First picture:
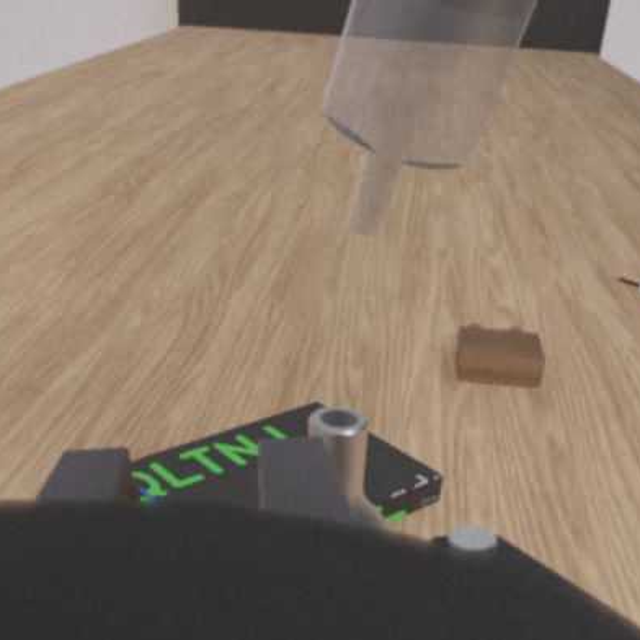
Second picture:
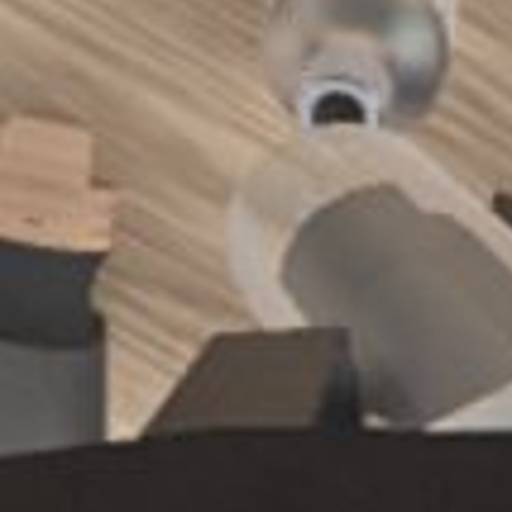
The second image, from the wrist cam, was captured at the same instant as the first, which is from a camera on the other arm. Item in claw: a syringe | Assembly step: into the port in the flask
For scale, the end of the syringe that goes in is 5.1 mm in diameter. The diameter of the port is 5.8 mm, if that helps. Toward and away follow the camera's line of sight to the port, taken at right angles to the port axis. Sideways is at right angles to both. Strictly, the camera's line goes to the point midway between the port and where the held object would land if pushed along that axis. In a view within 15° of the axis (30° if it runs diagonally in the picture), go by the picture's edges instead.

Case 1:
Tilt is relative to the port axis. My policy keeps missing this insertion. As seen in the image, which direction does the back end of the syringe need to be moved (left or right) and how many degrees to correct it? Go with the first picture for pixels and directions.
Left, 14 degrees
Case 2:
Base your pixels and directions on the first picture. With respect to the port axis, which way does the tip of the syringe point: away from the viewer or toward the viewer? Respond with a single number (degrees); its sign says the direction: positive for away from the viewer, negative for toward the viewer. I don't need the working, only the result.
12
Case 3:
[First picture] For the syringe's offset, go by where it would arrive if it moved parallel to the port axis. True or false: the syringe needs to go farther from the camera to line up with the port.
False
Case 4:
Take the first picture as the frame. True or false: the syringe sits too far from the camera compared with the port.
True
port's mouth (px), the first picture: [338, 418]
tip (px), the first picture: [362, 227]
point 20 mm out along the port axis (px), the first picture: [347, 289]
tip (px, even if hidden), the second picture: [310, 195]
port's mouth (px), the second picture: [338, 117]
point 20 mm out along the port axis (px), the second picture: [320, 181]
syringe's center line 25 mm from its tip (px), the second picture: [375, 270]
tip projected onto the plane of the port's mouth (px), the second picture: [337, 101]
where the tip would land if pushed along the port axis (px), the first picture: [348, 416]
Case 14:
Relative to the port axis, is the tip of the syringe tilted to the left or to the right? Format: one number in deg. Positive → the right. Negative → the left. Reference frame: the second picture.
-15
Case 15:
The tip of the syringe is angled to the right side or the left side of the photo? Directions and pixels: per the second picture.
It is angled to the left side.
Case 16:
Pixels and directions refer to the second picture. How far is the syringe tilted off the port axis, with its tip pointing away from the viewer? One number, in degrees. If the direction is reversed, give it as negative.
11
